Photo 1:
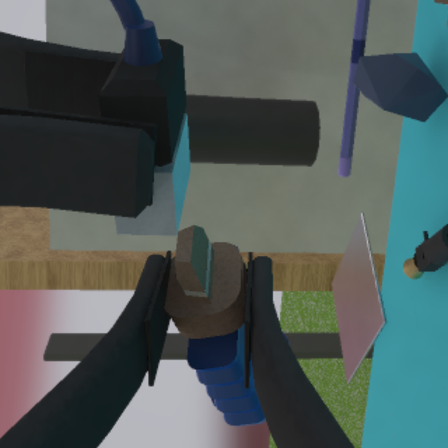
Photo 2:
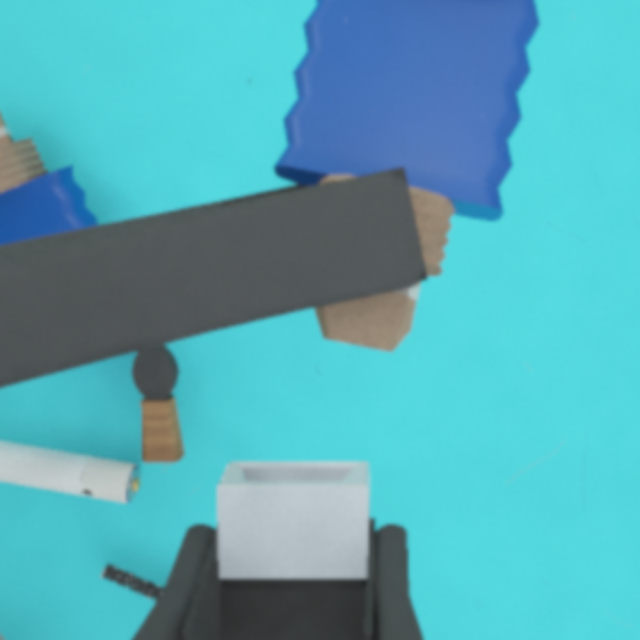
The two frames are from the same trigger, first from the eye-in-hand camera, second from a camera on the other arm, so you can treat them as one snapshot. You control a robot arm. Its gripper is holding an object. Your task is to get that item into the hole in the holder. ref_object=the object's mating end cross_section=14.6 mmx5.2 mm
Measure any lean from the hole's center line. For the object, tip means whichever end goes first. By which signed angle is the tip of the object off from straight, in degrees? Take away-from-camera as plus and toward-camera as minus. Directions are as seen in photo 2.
-14°

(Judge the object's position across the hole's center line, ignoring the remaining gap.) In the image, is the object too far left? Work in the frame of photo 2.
No

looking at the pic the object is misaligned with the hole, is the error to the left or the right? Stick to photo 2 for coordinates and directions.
to the right

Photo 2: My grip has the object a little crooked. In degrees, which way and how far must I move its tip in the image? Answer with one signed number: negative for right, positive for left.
-12°

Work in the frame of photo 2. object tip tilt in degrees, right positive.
-12

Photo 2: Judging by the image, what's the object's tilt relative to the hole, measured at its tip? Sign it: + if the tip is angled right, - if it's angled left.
-12°

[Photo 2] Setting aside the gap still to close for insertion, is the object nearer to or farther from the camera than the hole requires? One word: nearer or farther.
farther
